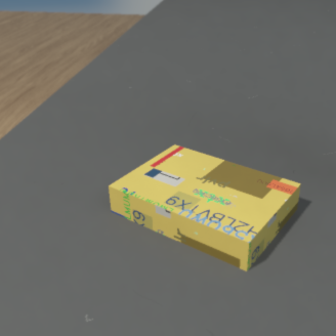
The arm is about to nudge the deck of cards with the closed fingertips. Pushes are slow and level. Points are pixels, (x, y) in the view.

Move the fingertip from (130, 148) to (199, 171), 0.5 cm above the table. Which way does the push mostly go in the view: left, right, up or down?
right

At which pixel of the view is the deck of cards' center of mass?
(205, 198)

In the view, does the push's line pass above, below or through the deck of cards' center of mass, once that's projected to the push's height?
Above it

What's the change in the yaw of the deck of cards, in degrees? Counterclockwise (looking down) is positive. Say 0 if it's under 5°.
-15
